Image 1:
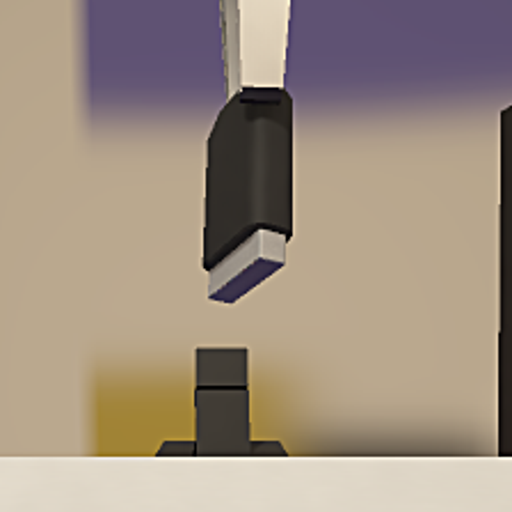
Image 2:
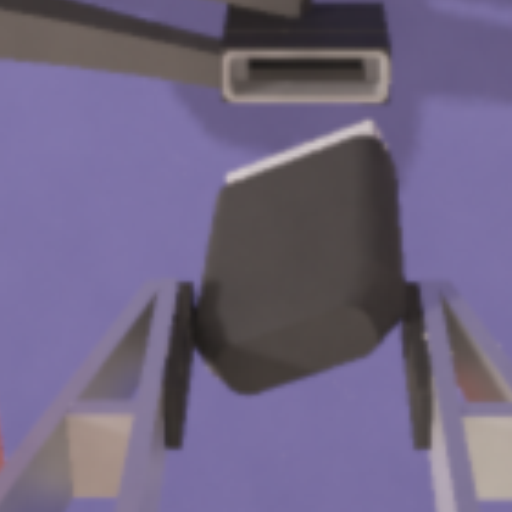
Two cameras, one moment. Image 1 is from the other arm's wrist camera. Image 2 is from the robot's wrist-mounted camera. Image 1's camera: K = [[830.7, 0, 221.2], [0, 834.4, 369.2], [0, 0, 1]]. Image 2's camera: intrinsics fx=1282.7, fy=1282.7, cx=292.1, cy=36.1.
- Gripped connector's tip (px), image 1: (244, 282)
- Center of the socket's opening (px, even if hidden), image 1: (219, 371)
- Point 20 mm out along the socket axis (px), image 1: (217, 283)
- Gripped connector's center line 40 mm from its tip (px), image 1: (248, 122)
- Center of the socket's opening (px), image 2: (305, 76)
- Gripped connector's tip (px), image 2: (306, 163)
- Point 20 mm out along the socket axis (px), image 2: (305, 128)
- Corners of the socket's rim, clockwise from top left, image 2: (228, 56), (382, 57), (381, 96), (229, 96)
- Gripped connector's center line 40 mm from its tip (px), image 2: (298, 321)
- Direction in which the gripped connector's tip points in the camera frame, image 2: [0.04, -0.40, 0.92]
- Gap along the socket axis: 20 mm
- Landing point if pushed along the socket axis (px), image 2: (306, 109)
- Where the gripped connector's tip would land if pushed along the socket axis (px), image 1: (247, 371)
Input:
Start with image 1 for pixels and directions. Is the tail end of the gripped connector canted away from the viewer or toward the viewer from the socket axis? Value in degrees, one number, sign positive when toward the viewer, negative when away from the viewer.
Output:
2
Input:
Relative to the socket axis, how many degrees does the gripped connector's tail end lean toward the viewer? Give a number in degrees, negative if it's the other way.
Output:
2
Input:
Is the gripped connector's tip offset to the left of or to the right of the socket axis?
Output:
Right
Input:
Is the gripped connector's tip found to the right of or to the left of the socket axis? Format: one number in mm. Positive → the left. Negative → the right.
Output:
-6
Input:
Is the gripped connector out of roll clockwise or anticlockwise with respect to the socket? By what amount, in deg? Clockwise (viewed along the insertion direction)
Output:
Anticlockwise, 24°
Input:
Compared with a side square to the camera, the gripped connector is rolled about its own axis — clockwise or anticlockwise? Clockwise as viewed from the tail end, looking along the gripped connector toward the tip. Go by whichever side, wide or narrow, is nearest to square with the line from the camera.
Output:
Anticlockwise
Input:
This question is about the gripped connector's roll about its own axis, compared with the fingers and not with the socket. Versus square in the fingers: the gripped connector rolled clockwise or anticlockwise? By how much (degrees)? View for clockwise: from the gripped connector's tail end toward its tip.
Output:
Anticlockwise, 24°
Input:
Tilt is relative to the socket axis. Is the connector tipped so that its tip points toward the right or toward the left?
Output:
Its tip points toward the left.
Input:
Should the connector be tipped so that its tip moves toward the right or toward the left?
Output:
Its tip should move toward the right.
